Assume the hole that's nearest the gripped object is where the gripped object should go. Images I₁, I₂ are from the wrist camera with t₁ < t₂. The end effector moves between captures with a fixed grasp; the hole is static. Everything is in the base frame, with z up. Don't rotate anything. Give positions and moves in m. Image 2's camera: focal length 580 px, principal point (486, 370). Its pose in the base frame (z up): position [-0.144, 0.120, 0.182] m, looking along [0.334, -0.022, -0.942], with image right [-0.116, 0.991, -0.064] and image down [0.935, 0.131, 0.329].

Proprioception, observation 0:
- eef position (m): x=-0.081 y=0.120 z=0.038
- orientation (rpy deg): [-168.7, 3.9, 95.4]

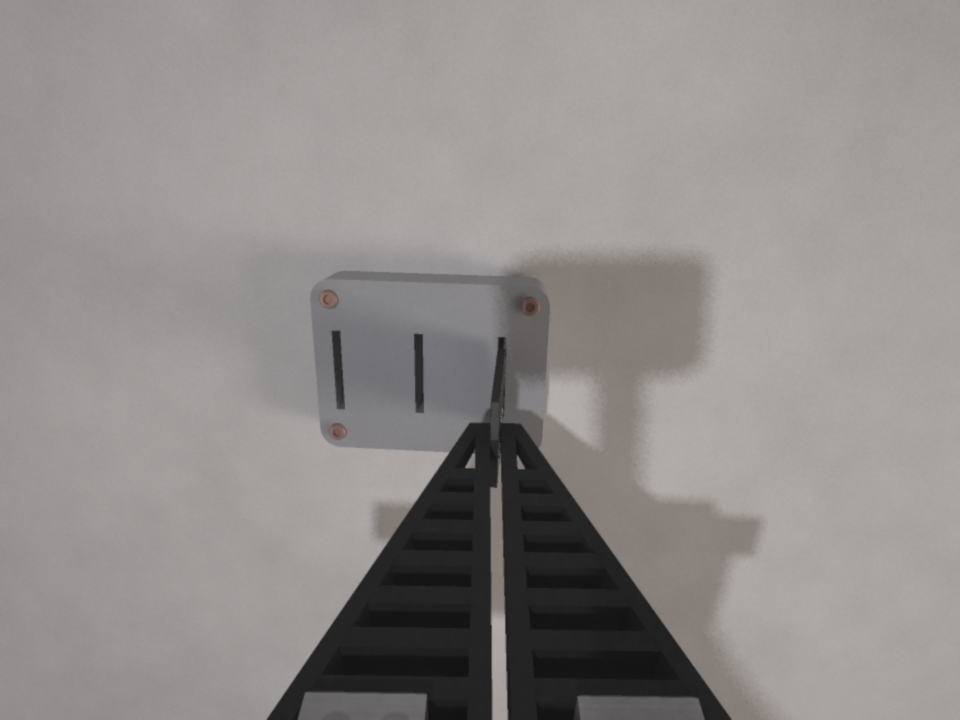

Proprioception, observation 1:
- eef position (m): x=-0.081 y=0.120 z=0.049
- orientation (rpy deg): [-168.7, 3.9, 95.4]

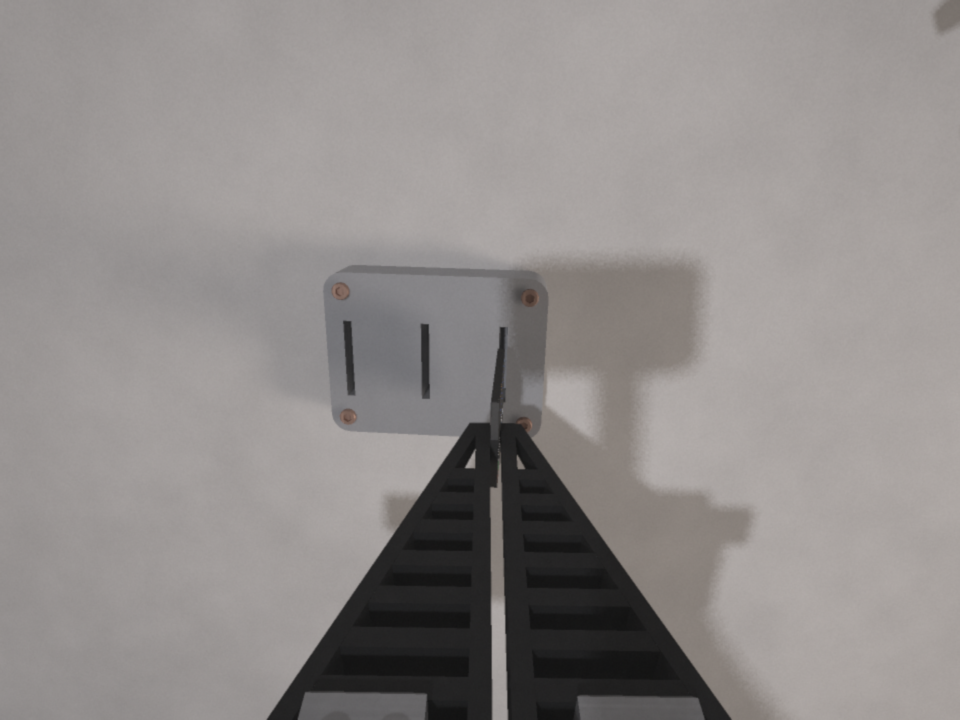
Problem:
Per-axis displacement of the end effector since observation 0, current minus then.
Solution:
x=0.000 y=0.000 z=0.011
